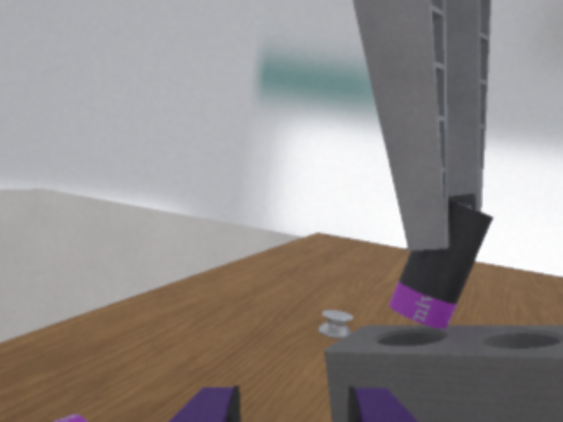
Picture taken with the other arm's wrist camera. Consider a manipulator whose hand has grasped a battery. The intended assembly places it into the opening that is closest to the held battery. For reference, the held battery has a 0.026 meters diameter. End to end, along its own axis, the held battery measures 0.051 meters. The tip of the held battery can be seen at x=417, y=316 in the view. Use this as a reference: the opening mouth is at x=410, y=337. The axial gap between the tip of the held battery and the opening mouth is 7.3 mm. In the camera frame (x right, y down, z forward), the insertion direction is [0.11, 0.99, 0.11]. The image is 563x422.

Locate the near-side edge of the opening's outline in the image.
x=410, y=345

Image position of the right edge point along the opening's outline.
x=444, y=335

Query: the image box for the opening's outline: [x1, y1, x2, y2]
[377, 329, 444, 345]

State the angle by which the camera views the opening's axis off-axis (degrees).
76.6 degrees

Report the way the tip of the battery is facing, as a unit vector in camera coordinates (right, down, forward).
[-0.33, 0.92, 0.20]

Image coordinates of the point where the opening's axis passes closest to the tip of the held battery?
x=408, y=320

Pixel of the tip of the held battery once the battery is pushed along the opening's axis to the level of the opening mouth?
x=418, y=333

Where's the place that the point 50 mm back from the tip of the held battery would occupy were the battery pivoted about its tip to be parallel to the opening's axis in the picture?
x=407, y=199

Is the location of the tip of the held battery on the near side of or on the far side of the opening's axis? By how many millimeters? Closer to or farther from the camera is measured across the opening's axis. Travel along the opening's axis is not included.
Hard to tell from this view: somewhere between 5.0 mm to the near side and 8.0 mm to the far side. A closer look or another angle would help.

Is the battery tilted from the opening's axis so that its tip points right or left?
left

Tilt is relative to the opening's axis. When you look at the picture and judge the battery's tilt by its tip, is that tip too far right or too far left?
The tip is too far left.

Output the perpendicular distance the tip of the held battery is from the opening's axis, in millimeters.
7.4 mm
